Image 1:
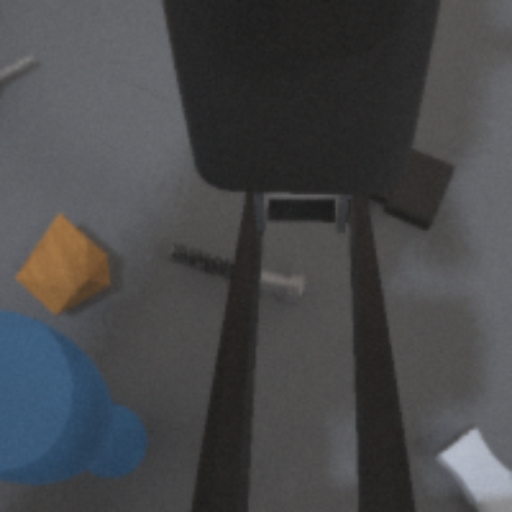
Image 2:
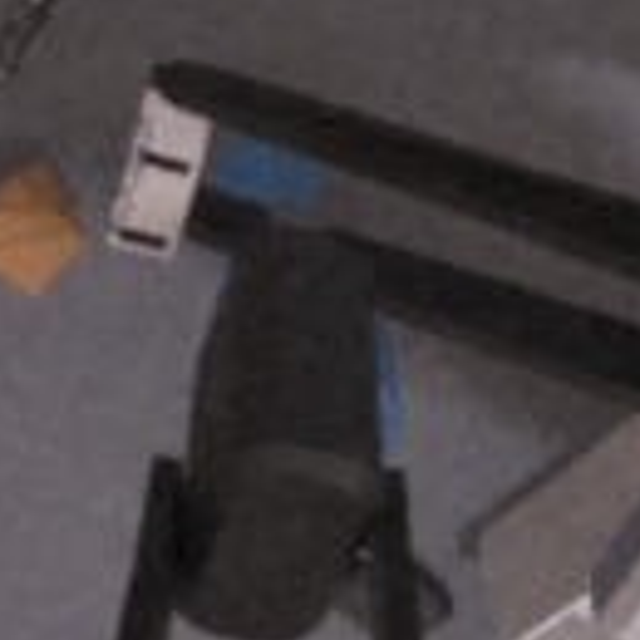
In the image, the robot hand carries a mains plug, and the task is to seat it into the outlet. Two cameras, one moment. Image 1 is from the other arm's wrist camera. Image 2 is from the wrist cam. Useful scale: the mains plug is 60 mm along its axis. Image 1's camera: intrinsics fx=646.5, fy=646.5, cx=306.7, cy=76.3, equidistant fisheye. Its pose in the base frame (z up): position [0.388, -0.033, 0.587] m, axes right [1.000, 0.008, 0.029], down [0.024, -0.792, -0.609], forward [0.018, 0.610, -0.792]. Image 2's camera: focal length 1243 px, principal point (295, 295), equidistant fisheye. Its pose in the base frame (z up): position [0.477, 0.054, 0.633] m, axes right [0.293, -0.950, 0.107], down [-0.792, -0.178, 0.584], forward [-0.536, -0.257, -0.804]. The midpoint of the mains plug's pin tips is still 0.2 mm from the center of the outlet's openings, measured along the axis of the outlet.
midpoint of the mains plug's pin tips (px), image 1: (301, 216)
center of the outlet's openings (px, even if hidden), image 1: (307, 129)
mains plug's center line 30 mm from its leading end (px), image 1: (301, 92)
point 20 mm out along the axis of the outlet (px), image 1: (307, 49)
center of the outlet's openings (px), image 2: (153, 201)
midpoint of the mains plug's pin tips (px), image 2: (283, 241)
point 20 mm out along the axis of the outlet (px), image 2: (136, 285)
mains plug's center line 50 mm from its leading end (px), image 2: (275, 495)
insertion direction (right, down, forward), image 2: [0.01, -0.58, 0.82]
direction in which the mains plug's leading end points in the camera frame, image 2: [0.01, -0.58, 0.82]
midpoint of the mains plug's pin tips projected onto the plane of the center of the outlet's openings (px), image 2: (283, 240)
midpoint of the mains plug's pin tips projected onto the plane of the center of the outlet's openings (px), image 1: (301, 217)
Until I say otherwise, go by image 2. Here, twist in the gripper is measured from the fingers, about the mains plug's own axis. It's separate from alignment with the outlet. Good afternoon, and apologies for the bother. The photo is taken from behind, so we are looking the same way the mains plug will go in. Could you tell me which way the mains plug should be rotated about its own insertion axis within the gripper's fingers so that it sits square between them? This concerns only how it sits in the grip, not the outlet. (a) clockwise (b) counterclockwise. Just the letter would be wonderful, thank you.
b
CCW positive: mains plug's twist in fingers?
-16°
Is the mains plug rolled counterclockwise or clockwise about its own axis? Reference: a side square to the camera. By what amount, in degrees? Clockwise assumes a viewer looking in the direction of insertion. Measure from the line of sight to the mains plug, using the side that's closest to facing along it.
clockwise, 16°
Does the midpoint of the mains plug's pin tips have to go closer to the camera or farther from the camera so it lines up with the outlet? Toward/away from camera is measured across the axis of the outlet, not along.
closer
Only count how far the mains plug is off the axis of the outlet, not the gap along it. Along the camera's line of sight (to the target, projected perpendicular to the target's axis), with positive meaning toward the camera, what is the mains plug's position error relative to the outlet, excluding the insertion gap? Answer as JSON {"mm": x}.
{"mm": -3.9}
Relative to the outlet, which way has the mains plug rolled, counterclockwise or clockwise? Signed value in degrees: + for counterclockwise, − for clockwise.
-1
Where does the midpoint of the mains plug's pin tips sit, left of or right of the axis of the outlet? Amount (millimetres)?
right, 18.4 mm
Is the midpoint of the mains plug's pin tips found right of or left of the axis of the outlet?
right
